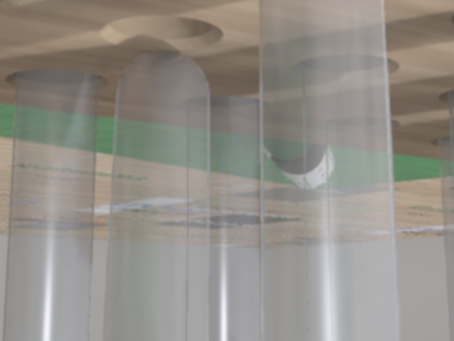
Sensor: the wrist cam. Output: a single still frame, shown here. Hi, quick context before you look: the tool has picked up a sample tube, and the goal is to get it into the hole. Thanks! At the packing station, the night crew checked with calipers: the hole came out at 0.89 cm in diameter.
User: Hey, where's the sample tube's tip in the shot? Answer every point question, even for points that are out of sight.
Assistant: (164, 56)
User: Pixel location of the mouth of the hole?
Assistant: (161, 34)
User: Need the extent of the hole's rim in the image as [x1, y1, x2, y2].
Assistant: [109, 18, 213, 48]
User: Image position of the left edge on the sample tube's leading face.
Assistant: (143, 55)
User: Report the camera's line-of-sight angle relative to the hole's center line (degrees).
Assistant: 73.5
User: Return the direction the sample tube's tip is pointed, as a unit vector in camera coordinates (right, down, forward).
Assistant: [0.00, -0.88, 0.48]
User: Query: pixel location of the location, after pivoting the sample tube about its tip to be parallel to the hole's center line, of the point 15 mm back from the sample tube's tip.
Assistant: (162, 221)
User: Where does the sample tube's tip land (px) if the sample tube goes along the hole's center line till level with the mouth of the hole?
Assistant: (164, 52)
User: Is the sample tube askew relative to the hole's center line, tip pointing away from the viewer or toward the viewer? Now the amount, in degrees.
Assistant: 14.5 degrees away
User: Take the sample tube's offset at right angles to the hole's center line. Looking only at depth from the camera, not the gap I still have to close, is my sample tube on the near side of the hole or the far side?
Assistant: It's on the far side.
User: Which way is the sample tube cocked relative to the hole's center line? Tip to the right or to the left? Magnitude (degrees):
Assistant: 0.9 degrees right
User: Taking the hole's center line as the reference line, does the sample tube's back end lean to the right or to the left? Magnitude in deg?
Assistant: 0.9 degrees left
